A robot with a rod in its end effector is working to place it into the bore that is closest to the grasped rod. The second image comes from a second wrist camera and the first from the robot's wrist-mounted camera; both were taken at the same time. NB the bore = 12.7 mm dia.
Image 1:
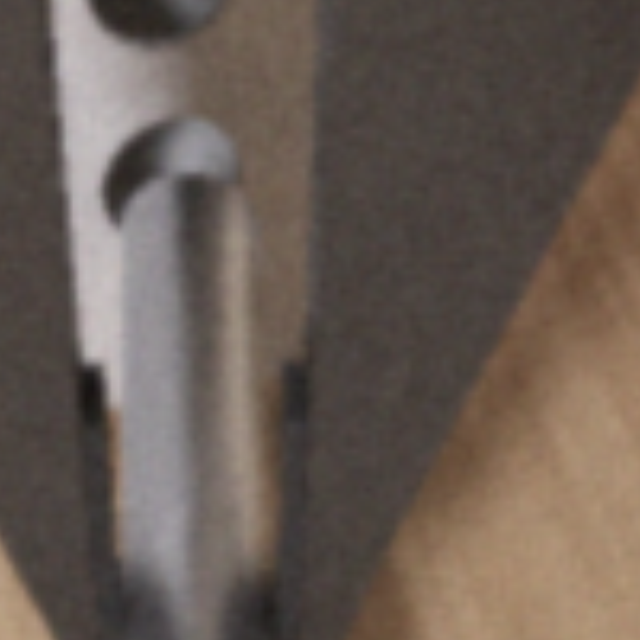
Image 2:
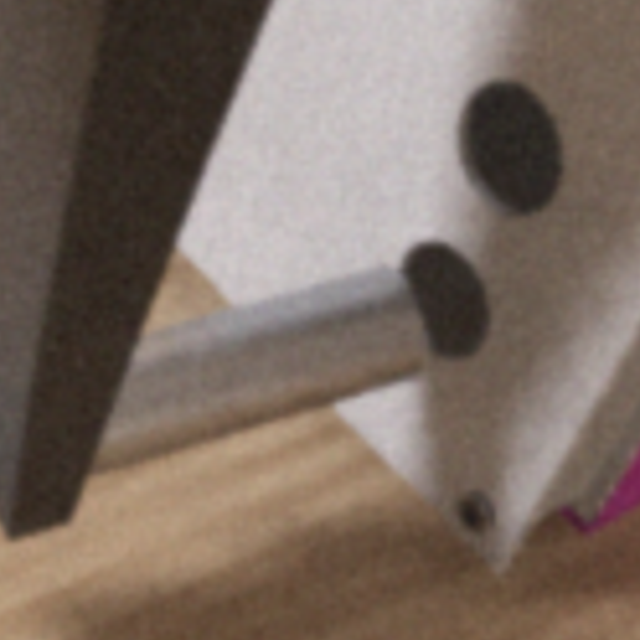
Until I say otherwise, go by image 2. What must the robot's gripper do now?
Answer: Swing the rod's tail end 8 degrees toward the bottom of the picture and 14 degrees toward the viewer, pivoting on its leading end. Then slide it straight in.
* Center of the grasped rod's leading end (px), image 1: (190, 228)
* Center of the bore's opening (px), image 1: (171, 184)
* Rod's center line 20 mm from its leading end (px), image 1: (194, 402)
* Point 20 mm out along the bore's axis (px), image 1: (233, 322)
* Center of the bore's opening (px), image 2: (442, 301)
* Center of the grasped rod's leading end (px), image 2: (395, 323)
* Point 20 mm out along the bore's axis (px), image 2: (295, 371)
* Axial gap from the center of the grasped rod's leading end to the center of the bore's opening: 6.6 mm
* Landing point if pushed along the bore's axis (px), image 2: (441, 300)
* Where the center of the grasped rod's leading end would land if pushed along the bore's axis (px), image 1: (171, 184)
